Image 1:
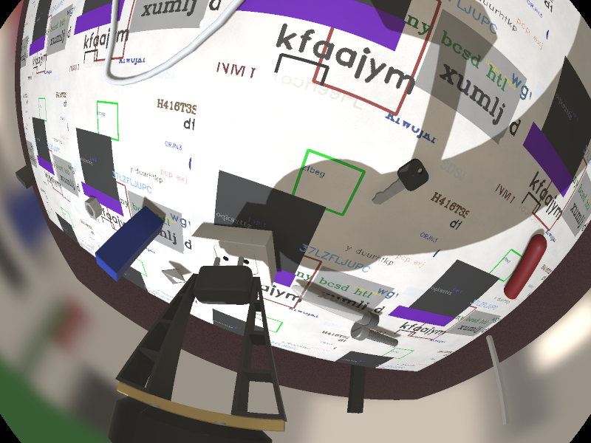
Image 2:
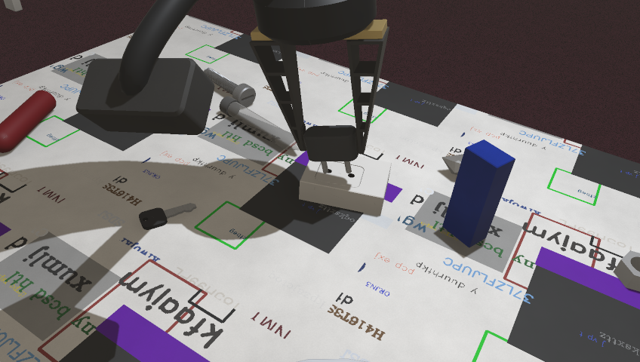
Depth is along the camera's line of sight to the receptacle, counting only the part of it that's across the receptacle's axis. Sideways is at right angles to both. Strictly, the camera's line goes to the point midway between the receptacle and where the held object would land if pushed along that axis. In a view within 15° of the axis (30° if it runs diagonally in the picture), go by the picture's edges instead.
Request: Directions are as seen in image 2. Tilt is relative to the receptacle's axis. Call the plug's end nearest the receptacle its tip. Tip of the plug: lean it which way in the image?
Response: Left
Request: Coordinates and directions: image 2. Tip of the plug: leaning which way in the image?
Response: Right
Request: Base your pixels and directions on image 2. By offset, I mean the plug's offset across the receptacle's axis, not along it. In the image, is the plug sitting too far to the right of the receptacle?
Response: No
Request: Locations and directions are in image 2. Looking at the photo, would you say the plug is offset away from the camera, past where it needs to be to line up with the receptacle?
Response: No
